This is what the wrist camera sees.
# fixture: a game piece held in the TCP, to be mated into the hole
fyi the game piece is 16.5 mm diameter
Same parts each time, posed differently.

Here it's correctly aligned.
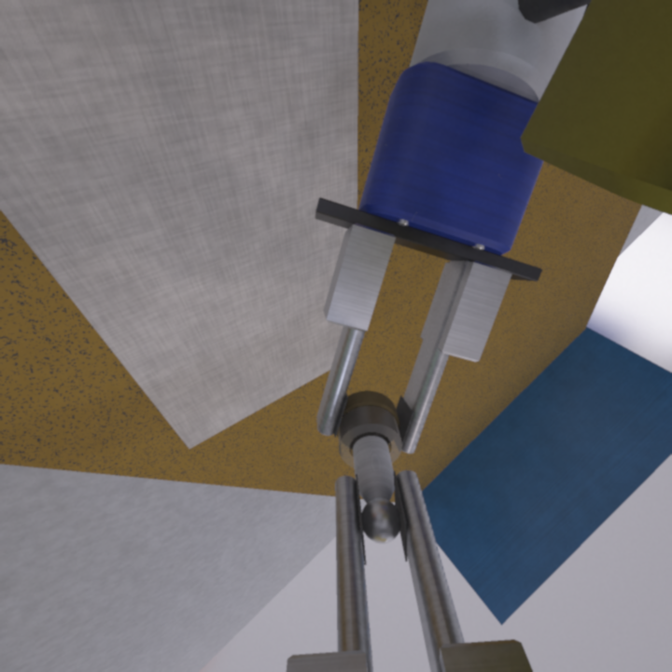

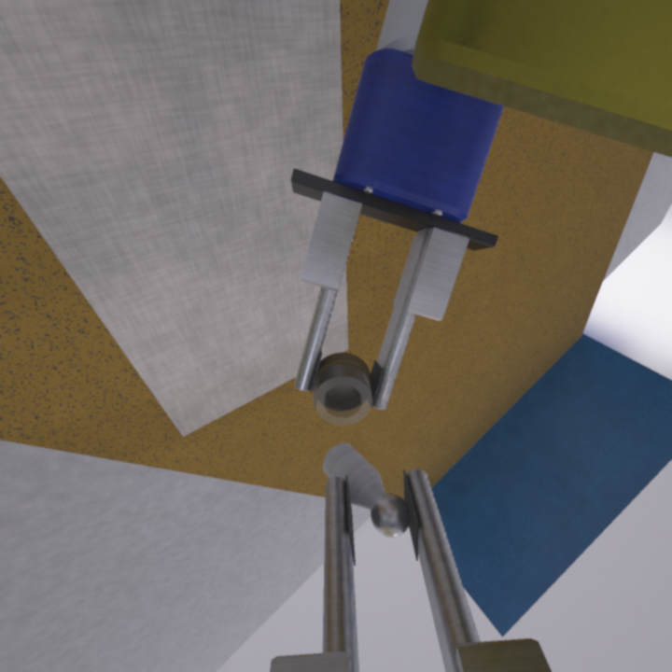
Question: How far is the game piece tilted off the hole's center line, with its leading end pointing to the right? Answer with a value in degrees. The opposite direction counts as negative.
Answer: -33
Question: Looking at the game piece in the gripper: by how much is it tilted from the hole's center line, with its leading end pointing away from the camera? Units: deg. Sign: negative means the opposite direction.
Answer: 1
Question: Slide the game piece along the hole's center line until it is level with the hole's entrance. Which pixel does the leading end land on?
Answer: (336, 425)

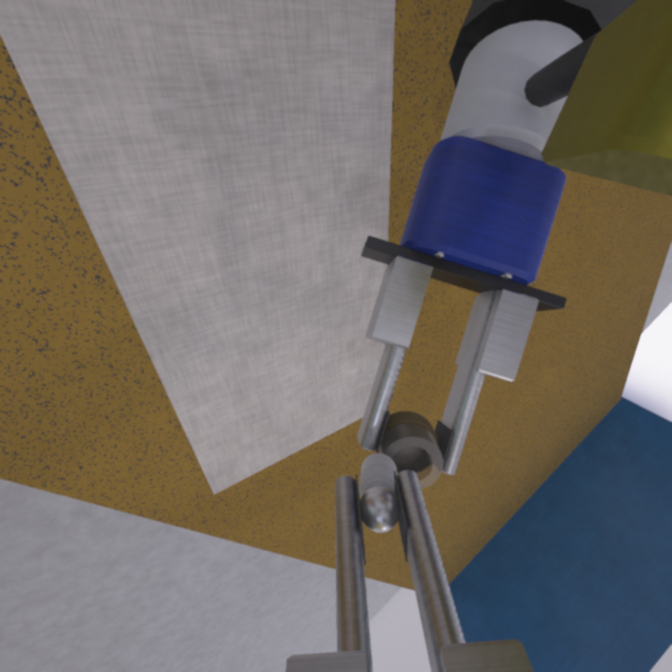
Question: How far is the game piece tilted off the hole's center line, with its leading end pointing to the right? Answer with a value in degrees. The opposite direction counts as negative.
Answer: 1
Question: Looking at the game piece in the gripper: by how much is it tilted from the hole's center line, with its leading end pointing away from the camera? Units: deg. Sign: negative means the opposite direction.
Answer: 15
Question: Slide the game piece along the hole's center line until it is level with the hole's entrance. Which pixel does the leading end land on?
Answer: (378, 465)

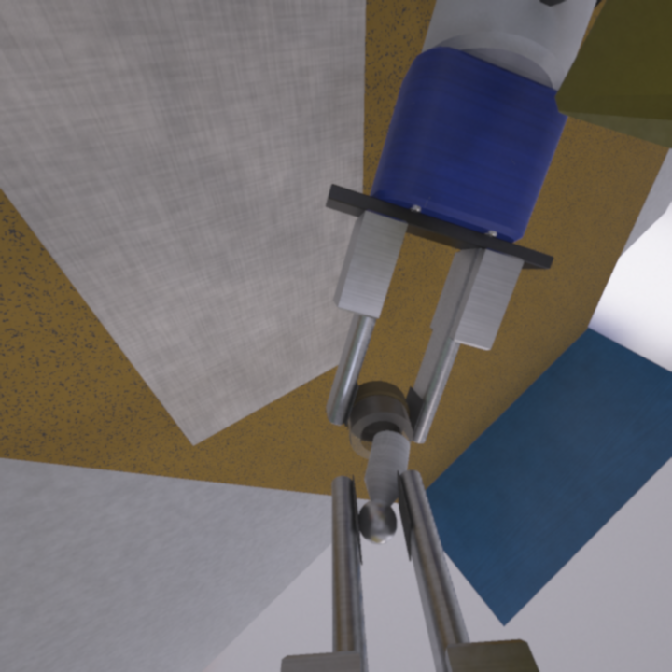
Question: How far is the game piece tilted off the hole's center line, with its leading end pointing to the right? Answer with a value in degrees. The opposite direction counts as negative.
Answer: 19
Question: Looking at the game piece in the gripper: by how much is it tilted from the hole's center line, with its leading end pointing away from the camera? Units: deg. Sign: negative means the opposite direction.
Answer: -9
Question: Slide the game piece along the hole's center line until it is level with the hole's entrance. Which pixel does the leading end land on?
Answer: (390, 437)

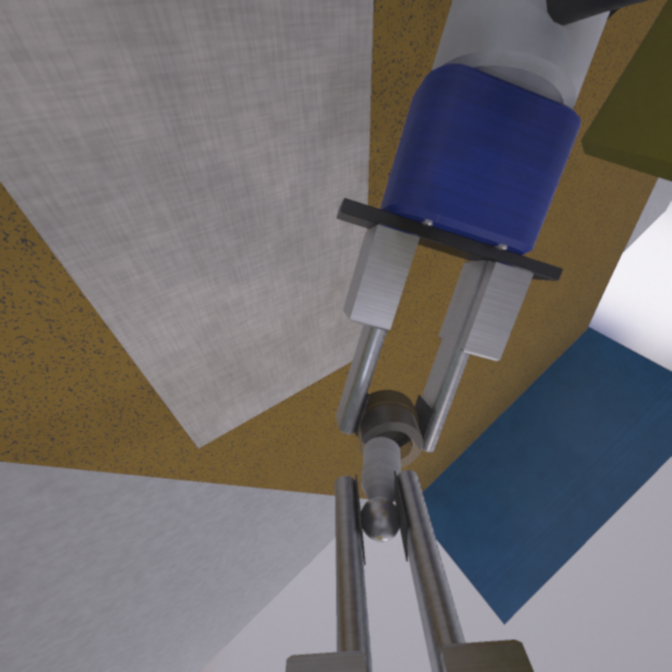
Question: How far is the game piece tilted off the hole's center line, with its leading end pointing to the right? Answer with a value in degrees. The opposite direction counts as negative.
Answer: 9
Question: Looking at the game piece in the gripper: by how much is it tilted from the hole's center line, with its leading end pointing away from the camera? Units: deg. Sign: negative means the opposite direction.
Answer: 4
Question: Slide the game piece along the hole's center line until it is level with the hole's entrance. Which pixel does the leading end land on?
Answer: (381, 447)

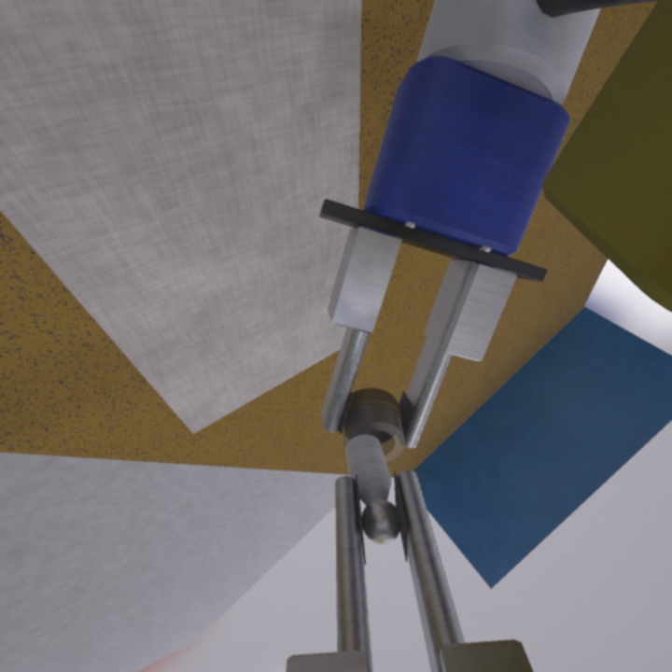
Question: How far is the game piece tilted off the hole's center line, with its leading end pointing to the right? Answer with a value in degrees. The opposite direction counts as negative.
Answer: -6
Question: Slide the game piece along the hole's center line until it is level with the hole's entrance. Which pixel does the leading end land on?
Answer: (361, 439)

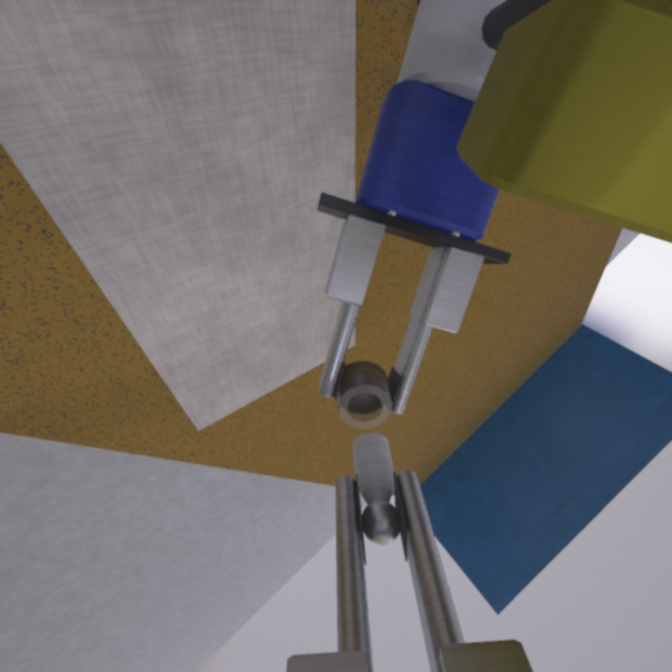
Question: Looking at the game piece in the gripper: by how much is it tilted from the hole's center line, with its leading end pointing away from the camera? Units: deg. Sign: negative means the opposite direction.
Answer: -7
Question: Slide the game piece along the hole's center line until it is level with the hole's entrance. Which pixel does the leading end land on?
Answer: (364, 404)

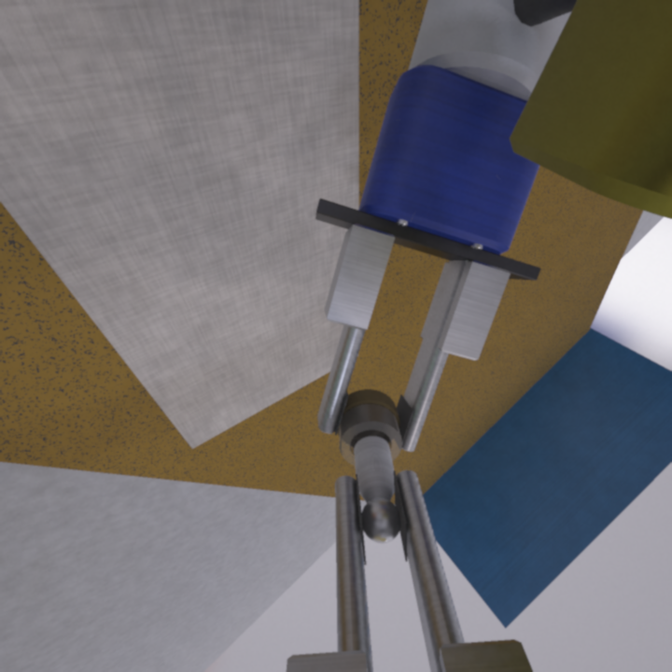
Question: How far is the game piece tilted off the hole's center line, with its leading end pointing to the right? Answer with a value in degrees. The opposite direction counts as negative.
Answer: 1
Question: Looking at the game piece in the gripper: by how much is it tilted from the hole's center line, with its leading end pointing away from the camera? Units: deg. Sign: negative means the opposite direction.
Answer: 1
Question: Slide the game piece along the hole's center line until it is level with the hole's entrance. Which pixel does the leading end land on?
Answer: (371, 446)
